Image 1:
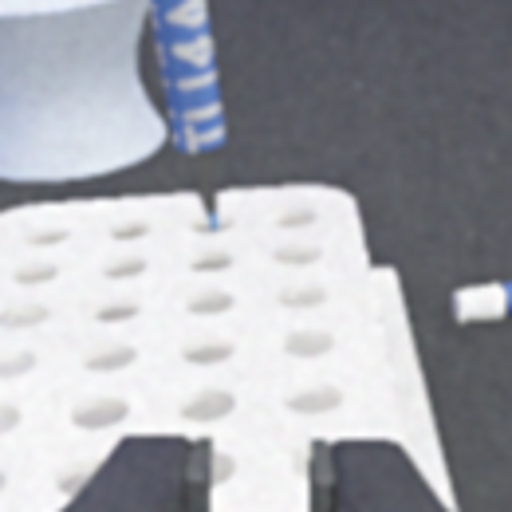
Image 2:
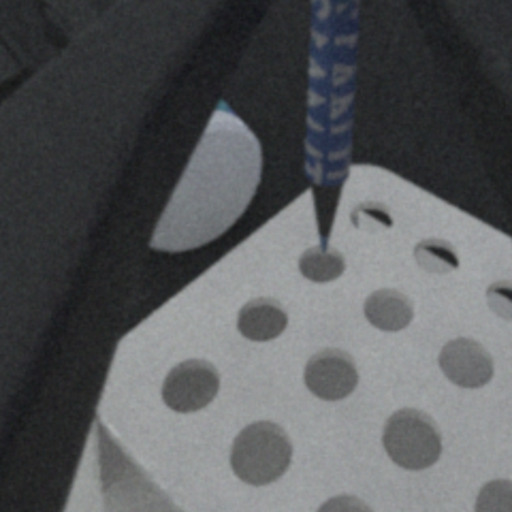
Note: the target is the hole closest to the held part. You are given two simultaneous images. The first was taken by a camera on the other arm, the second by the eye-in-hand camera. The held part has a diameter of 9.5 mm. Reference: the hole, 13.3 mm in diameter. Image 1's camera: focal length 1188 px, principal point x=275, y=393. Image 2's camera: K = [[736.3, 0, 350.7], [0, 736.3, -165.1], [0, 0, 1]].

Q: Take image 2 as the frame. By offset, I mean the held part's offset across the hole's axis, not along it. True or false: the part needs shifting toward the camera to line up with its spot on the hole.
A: False
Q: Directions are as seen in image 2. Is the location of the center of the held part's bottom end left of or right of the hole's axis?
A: left
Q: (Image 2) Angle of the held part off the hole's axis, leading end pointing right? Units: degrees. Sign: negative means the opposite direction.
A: -2
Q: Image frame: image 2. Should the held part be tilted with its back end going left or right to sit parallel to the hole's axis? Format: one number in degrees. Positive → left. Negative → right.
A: 2
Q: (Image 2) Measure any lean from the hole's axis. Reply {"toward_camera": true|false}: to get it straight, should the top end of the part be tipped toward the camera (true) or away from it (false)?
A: {"toward_camera": true}
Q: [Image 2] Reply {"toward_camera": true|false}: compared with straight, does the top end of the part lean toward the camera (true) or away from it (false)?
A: {"toward_camera": false}
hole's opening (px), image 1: x=206, y=405
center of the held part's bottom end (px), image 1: x=214, y=234
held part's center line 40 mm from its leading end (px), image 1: x=181, y=31
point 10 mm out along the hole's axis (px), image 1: x=201, y=365
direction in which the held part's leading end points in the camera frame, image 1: [0.12, 0.83, 0.55]
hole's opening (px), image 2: x=331, y=373
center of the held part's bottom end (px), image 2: x=323, y=251
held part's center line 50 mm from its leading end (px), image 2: x=334, y=36
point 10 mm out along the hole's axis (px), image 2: x=332, y=338
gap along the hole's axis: 38.9 mm
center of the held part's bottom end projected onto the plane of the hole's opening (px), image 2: x=321, y=394
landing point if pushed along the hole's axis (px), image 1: x=231, y=399
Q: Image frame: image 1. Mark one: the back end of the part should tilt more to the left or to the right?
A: right
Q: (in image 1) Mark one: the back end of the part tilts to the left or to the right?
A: left
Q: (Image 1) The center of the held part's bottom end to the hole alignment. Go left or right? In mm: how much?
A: left, 5.5 mm
